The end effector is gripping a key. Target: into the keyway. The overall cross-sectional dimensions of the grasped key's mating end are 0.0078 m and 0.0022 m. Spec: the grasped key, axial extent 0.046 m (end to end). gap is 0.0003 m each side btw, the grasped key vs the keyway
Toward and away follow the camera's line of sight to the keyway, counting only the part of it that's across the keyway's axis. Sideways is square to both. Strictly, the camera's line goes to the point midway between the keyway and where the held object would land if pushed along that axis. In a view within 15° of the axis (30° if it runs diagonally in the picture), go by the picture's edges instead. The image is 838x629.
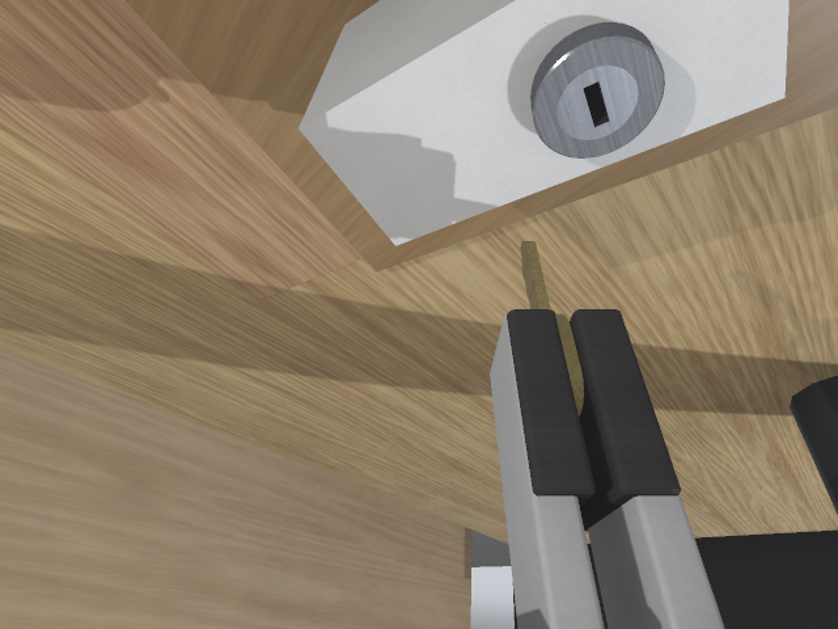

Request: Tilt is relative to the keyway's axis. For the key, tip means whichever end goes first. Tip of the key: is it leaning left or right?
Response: Left.
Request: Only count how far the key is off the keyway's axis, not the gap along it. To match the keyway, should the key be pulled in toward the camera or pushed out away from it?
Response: Pulled in
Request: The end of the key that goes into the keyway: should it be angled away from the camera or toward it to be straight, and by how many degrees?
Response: Away from the camera, 2°
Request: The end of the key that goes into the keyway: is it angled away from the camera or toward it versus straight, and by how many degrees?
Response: Toward the camera, 2°
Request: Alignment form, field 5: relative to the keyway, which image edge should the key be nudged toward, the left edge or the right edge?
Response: Right edge
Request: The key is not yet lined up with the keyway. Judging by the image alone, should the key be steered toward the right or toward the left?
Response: Toward the right
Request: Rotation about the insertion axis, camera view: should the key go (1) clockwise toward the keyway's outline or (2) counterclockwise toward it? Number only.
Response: 2
